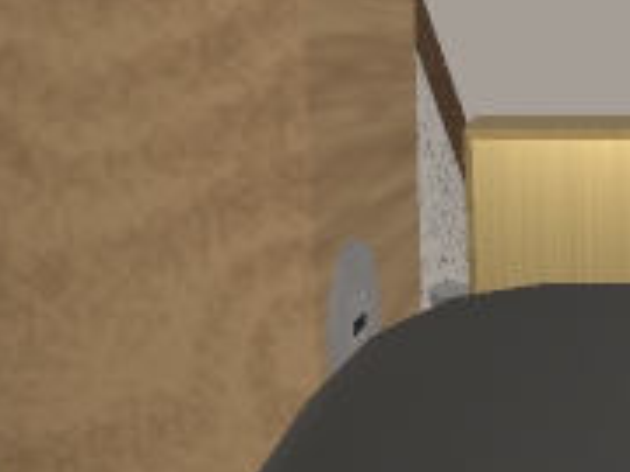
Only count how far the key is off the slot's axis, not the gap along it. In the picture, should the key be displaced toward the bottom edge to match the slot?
Yes

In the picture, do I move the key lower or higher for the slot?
Move it lower in the picture.
